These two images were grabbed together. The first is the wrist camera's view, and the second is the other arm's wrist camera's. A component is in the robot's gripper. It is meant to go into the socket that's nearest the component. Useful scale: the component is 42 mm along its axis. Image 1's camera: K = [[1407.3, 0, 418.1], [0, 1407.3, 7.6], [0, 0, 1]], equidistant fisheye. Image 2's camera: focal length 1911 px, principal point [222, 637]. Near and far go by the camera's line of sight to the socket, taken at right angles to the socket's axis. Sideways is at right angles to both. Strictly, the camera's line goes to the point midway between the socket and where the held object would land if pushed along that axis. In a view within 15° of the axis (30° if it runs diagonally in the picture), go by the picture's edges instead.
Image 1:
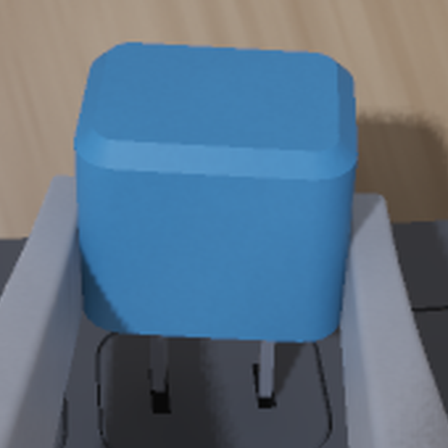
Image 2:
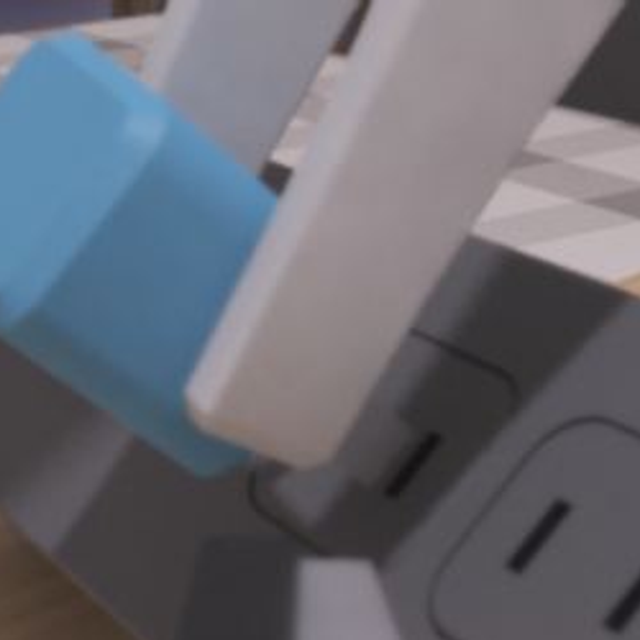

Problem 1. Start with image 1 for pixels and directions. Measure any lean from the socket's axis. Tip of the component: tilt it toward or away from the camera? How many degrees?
Away, 3°
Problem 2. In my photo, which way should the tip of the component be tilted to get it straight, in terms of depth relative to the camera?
Away from the camera
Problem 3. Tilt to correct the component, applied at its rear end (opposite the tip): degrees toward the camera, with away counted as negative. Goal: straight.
3°
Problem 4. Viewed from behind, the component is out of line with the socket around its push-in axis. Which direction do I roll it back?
Counterclockwise
